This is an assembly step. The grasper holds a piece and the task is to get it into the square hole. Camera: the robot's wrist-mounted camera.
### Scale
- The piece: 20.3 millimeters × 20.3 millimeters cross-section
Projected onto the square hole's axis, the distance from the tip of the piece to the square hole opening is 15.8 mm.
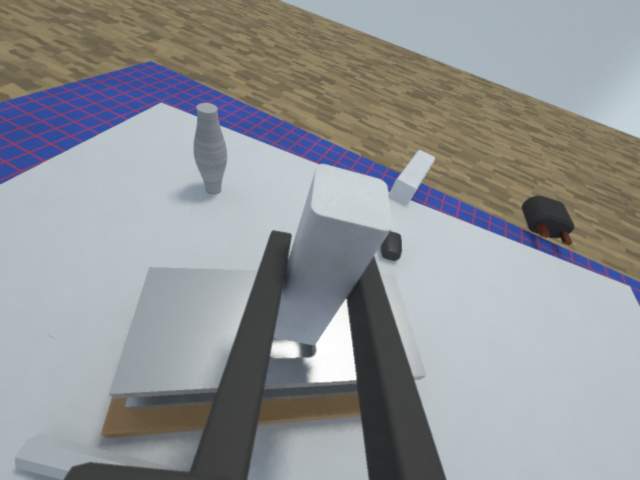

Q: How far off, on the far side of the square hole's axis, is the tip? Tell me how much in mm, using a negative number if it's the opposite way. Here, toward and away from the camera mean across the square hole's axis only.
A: 0.1
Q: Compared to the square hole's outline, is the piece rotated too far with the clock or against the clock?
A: with
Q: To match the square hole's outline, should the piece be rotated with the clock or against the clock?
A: against
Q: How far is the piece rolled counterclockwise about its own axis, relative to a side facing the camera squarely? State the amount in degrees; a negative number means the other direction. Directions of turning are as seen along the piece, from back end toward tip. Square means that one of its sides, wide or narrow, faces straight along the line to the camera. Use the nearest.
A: 15
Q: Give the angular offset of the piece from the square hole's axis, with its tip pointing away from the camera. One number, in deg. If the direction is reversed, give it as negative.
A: -1
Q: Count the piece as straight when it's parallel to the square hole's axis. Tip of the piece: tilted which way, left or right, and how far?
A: 3° to the left
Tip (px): (296, 318)
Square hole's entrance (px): (291, 334)
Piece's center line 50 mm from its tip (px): (330, 244)
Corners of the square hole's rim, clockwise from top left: (269, 313), (311, 313), (315, 355), (269, 357)
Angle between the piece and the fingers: 69°
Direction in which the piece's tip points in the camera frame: [-0.26, 0.64, 0.72]
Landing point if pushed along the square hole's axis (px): (291, 333)
